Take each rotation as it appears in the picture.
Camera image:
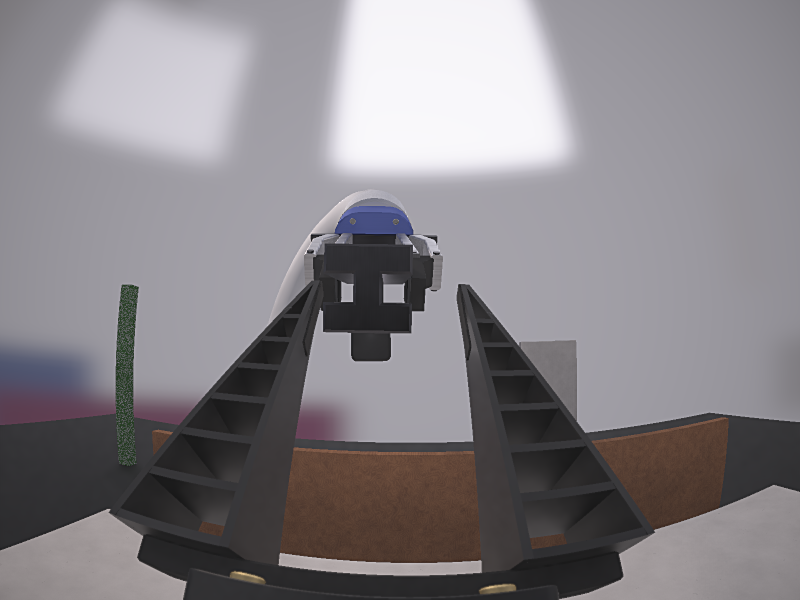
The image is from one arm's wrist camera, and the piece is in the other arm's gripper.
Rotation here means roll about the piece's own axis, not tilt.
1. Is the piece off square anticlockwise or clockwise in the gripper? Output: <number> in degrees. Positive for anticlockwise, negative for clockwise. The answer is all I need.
0
